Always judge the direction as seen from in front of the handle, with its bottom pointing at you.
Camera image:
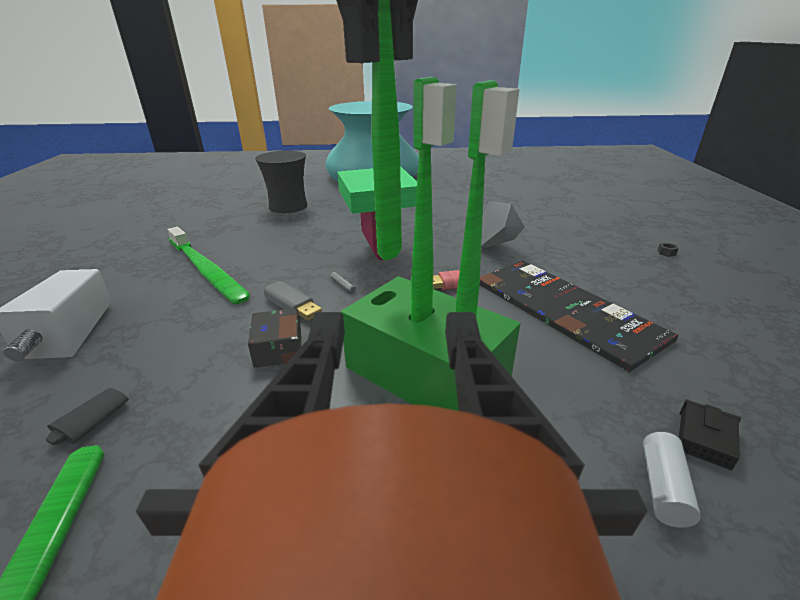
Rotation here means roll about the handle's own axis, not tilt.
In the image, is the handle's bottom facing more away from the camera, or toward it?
Away
